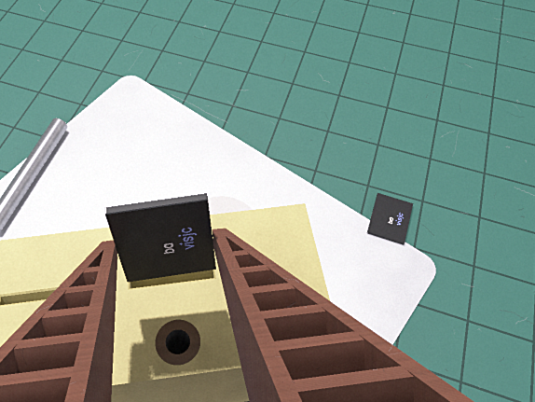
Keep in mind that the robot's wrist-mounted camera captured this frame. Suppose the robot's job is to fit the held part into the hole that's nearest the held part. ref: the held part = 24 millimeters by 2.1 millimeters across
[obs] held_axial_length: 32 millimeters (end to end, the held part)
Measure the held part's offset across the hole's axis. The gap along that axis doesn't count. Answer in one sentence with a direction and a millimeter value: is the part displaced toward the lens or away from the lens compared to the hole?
It is displaced 4.9 mm toward the lens.

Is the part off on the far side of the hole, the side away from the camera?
No

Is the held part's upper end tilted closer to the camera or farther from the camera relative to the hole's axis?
Farther

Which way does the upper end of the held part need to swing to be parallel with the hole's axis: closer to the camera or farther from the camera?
Closer

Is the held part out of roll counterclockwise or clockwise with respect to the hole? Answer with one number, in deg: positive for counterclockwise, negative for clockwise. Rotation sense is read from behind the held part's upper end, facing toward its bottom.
0

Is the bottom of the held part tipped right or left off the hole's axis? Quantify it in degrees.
2 deg right

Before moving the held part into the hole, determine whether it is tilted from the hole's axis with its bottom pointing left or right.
Right
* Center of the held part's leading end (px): [171, 272]
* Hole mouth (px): [171, 278]
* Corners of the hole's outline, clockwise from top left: [129, 279], [212, 269], [214, 277], [130, 288]
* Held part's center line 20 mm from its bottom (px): [162, 231]
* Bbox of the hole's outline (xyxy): [129, 269, 214, 288]
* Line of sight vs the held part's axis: 30 deg
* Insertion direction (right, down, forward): [0.02, 0.63, 0.78]
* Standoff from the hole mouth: 14.2 mm
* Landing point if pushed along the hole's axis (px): [174, 294]
